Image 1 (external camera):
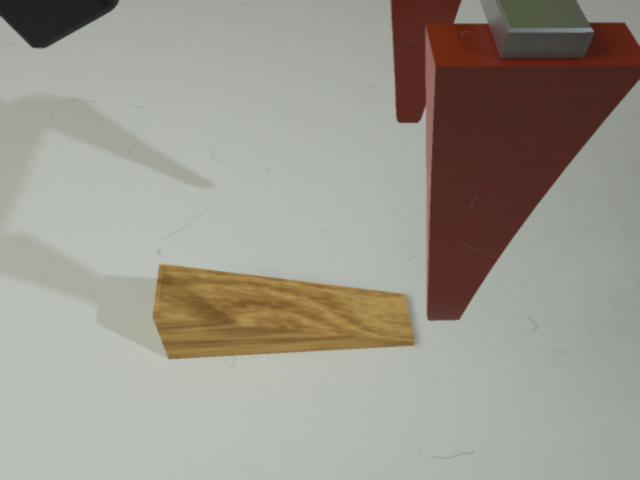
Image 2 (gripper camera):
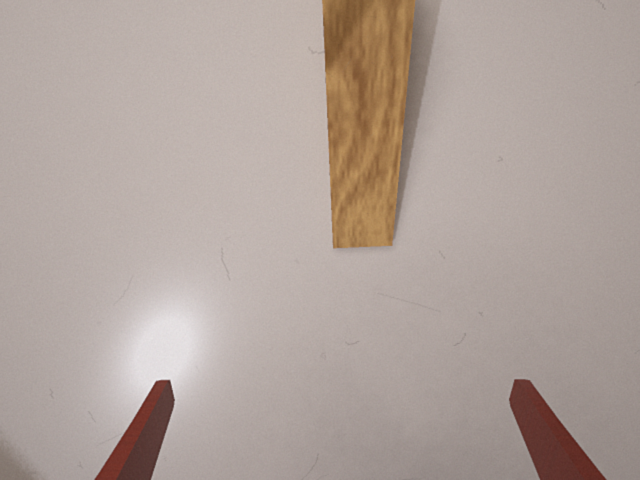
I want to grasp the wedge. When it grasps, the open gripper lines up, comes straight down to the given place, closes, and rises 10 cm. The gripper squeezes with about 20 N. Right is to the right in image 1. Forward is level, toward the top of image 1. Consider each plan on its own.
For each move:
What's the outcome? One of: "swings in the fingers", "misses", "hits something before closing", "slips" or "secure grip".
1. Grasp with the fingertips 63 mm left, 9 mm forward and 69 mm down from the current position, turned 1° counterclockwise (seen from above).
misses
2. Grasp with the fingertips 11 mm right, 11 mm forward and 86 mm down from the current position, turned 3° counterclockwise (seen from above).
misses
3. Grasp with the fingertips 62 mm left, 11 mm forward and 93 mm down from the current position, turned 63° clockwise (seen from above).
hits something before closing
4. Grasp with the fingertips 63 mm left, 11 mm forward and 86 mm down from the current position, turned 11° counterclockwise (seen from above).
secure grip
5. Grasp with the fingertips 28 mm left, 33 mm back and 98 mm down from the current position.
hits something before closing
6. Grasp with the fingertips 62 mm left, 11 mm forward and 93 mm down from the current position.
secure grip
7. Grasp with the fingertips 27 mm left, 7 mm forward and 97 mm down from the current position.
secure grip
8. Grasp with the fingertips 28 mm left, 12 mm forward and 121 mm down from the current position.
hits something before closing
